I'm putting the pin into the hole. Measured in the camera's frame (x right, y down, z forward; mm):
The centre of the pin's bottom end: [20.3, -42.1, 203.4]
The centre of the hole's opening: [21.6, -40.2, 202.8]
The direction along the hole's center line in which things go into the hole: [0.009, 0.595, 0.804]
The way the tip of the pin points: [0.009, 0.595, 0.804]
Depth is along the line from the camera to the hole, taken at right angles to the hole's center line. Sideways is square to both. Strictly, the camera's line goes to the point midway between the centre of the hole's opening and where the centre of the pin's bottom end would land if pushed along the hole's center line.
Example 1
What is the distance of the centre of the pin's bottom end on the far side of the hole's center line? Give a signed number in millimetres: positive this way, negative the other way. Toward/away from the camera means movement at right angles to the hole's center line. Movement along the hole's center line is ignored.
2
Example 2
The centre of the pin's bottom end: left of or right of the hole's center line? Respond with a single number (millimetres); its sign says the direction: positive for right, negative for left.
-2
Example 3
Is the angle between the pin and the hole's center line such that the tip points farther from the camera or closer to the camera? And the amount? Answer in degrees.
0°
